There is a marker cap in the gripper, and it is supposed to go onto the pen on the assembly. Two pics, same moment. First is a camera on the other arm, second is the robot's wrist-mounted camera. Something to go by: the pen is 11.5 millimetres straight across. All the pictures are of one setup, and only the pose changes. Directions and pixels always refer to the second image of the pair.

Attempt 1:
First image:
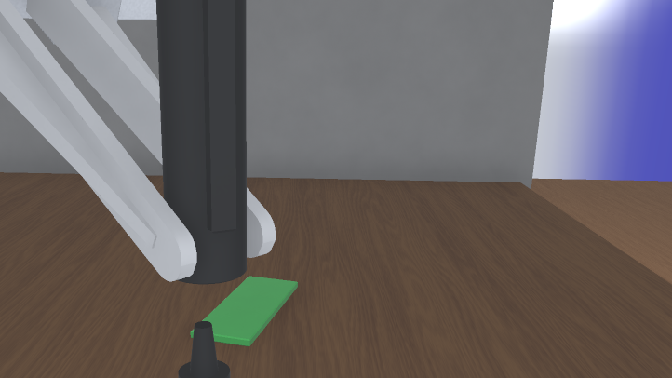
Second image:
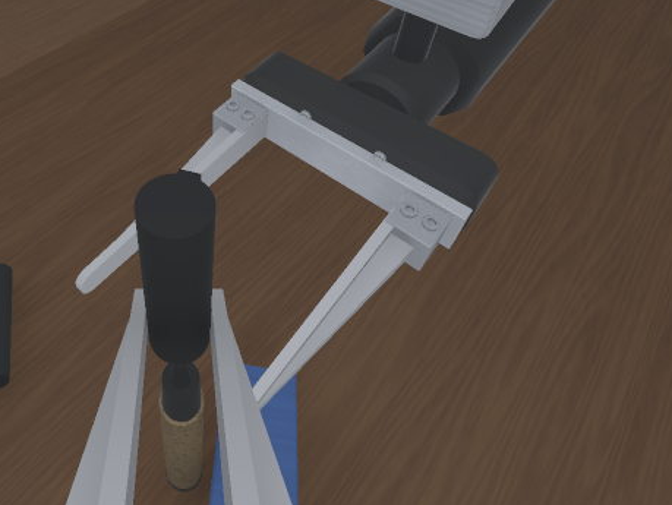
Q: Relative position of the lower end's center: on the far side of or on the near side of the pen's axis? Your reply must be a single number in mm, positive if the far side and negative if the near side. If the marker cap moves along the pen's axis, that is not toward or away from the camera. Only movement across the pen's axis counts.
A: 2

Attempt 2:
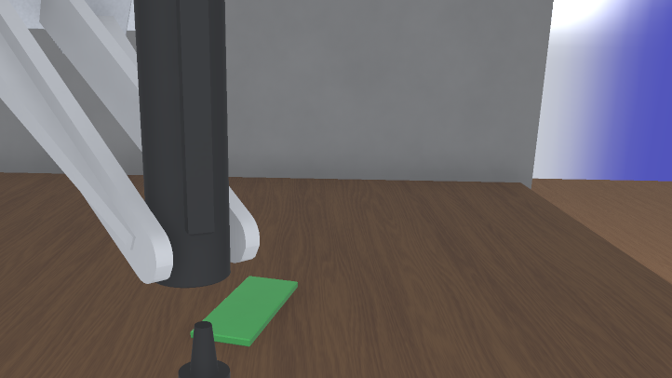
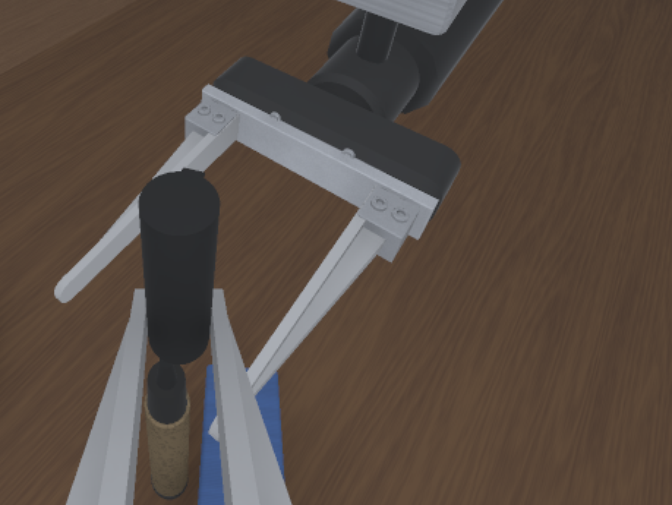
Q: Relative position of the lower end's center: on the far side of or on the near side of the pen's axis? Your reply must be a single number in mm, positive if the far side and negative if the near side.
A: 1

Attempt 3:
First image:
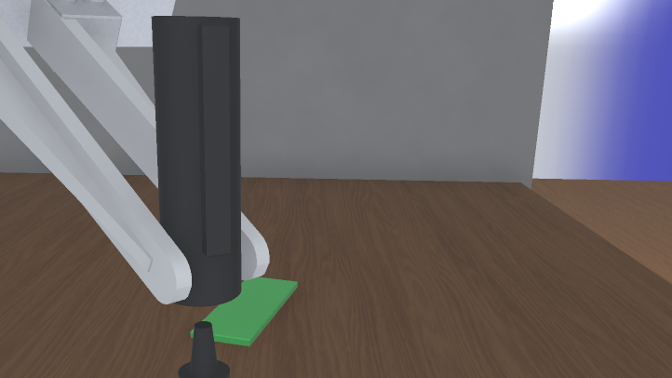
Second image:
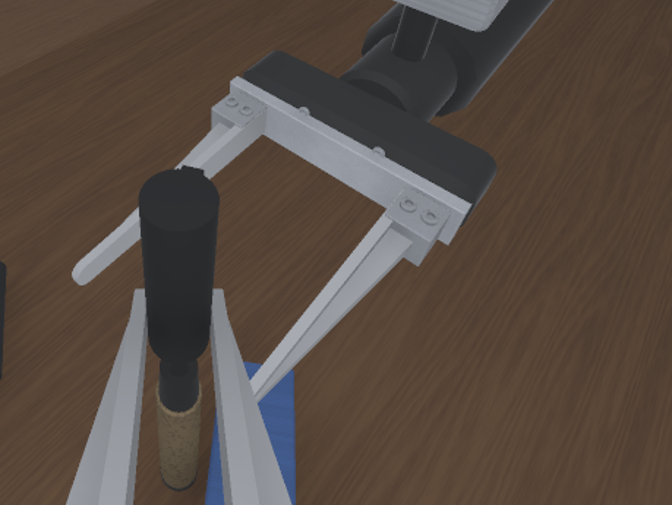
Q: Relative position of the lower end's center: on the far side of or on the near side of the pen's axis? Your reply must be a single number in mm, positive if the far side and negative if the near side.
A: 0

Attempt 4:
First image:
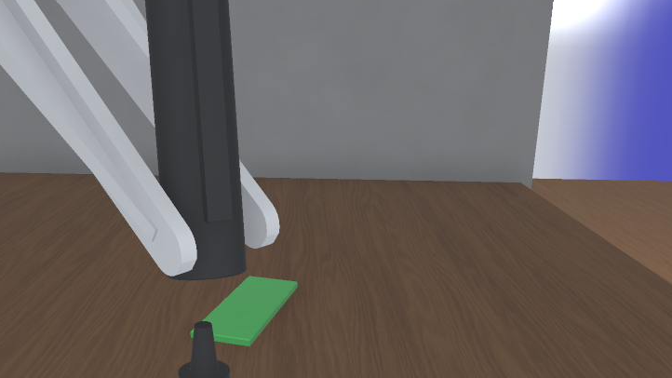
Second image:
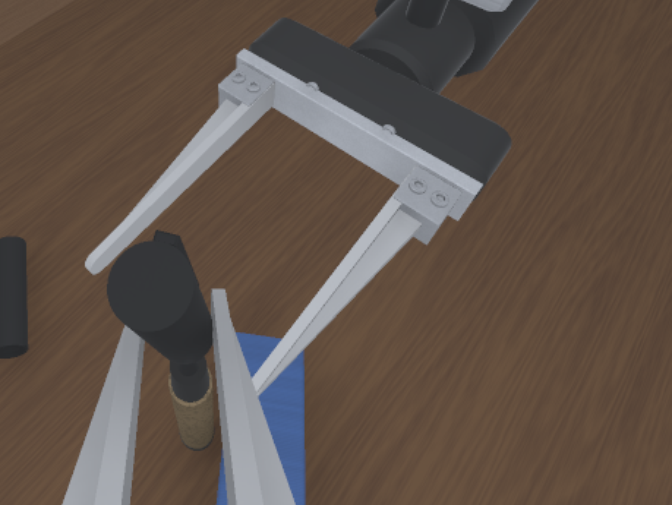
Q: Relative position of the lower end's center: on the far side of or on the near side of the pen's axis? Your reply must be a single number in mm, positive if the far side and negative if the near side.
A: 2

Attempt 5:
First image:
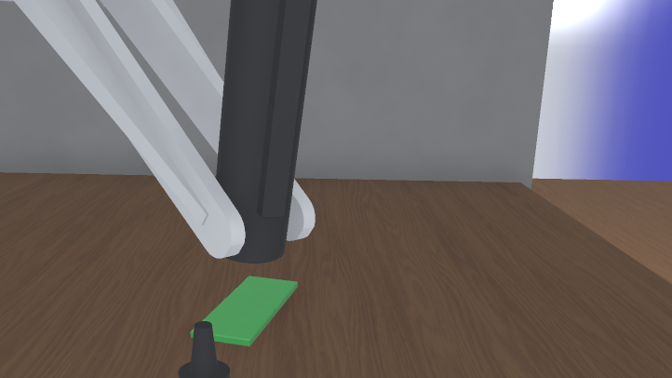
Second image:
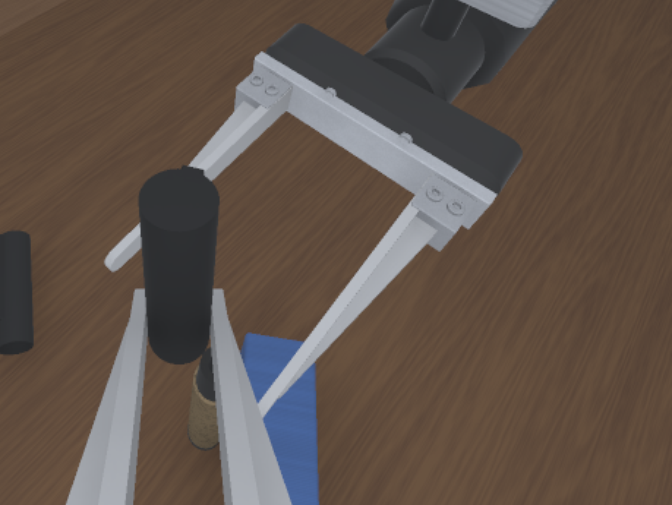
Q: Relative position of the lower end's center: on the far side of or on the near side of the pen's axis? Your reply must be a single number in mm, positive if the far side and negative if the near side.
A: -2
